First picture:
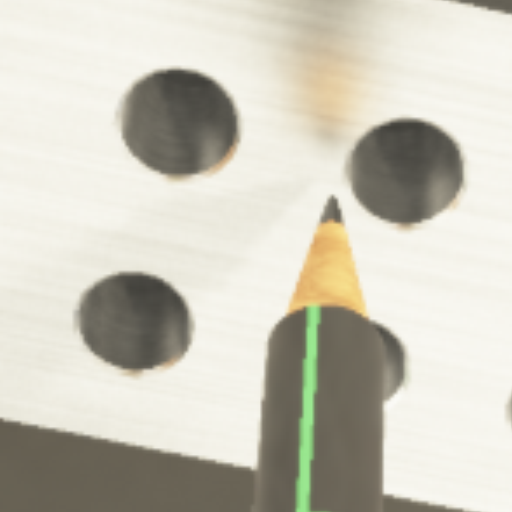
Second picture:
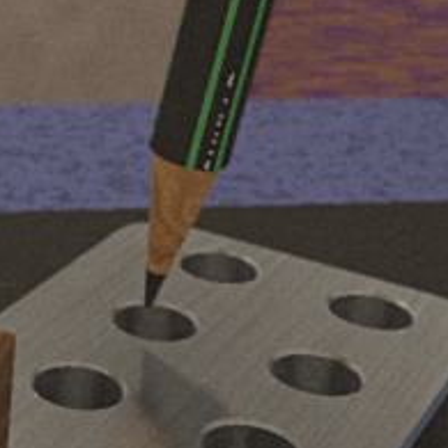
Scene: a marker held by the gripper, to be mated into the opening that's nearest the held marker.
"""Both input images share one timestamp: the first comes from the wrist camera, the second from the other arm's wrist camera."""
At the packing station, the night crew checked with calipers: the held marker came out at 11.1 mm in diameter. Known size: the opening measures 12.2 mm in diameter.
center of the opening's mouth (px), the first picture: (406, 174)
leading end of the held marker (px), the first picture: (332, 200)
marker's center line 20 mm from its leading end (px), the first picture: (327, 320)
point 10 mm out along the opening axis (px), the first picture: (409, 217)
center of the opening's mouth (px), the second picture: (154, 320)
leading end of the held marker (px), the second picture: (147, 305)
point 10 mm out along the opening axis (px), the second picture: (160, 258)
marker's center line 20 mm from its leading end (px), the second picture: (180, 182)
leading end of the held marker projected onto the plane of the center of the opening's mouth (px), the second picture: (143, 342)
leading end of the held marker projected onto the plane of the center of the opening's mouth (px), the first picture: (332, 175)
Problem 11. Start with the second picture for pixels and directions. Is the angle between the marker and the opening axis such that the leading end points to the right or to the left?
left
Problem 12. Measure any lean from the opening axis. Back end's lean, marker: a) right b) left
a
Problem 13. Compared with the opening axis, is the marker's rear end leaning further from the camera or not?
no
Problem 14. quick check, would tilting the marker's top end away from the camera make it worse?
no
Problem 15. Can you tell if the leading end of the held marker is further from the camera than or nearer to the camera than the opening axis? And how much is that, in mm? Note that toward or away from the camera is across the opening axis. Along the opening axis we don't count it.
8 mm nearer
